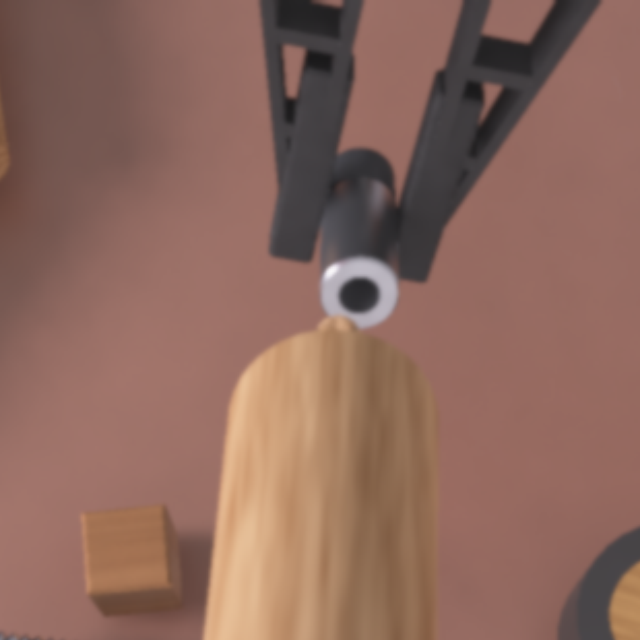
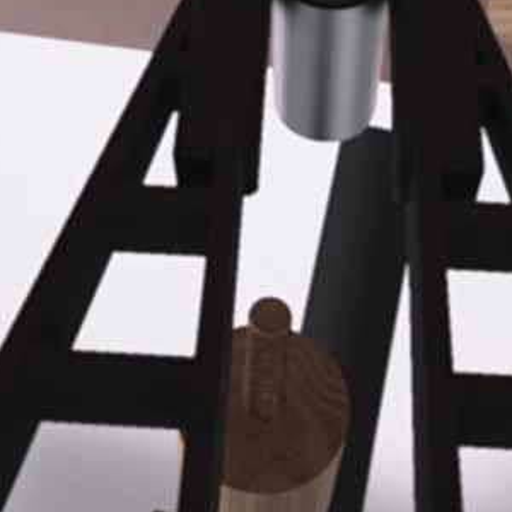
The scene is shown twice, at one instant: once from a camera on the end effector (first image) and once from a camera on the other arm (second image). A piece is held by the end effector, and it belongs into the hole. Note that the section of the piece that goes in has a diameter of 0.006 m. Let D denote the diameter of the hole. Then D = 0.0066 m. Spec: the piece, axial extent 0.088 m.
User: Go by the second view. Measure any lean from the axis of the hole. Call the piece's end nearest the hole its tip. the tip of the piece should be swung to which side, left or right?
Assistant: left
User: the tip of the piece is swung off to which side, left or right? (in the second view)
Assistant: right
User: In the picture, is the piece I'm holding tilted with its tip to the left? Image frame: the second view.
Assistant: No
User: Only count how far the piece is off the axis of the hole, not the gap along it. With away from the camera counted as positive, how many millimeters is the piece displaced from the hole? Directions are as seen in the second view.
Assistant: -12.4 mm
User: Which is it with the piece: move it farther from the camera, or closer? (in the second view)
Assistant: Move it farther from the camera, 12.4 mm.
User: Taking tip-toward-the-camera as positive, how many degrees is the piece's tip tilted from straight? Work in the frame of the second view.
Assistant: -6 degrees
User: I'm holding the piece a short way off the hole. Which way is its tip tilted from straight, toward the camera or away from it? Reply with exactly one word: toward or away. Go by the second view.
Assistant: away
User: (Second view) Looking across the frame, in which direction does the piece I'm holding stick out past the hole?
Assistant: To the left.
